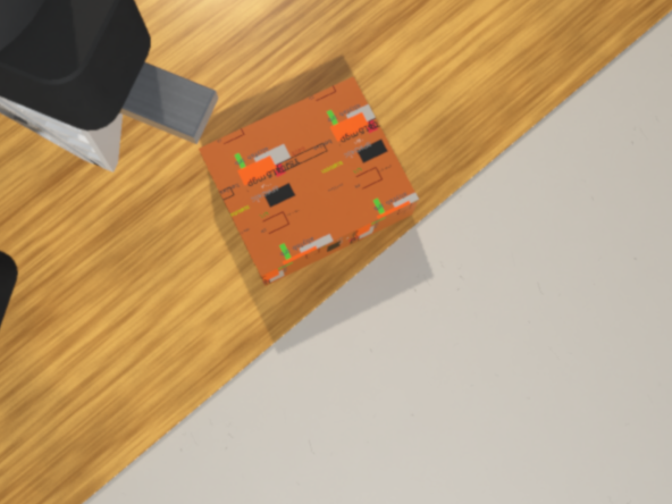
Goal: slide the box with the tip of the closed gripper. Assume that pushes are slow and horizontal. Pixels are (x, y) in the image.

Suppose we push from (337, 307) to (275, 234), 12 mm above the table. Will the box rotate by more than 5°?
Yes
